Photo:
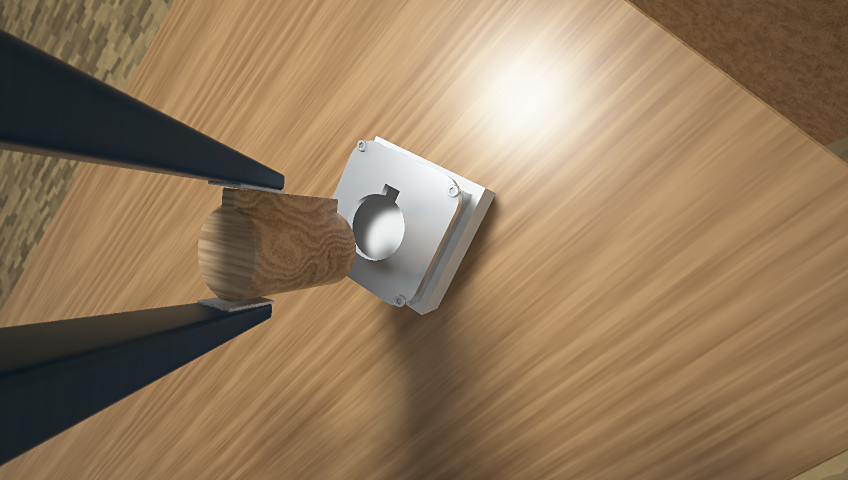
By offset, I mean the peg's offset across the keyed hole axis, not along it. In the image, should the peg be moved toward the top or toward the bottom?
Top
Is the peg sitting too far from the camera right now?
Yes
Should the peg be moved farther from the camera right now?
No
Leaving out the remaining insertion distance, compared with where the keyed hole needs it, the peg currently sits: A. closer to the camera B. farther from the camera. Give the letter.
B
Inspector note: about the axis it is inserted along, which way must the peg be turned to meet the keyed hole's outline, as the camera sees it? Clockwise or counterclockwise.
clockwise
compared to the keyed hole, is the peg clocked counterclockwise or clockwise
counterclockwise
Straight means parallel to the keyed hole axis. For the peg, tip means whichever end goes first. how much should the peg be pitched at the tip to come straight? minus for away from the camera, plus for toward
-5°
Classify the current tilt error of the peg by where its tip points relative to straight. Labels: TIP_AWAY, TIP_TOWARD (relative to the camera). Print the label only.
TIP_TOWARD
